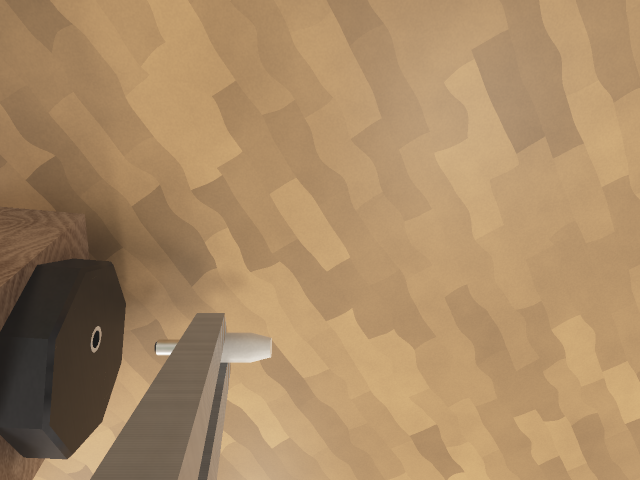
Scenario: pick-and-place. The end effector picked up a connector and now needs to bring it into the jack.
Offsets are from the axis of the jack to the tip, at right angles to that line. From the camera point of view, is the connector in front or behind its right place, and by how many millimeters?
In front, 1.7 mm

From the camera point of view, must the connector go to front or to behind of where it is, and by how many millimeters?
To behind, 1.7 mm

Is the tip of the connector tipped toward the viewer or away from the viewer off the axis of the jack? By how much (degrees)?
away, 6.0 deg

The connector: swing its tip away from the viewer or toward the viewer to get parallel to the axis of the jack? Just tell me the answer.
toward

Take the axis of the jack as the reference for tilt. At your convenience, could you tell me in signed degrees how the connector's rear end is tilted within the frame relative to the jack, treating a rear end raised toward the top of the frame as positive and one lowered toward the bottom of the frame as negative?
+3.5°

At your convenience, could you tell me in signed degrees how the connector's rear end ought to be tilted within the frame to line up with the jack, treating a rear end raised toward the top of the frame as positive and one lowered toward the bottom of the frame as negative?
-3.5°

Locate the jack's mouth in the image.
(96, 339)

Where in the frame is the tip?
(156, 347)

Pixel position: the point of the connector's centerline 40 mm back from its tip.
(270, 347)

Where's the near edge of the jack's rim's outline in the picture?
(92, 339)

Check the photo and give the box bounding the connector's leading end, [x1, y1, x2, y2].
[154, 341, 158, 353]

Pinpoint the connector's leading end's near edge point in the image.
(154, 347)

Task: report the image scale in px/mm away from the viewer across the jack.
1.1

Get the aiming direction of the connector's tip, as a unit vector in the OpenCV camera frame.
[-1.00, 0.00, 0.00]

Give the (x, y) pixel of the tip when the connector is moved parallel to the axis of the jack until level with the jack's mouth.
(93, 343)

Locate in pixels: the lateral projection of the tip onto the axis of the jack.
(158, 343)

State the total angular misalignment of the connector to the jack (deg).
6.9 deg
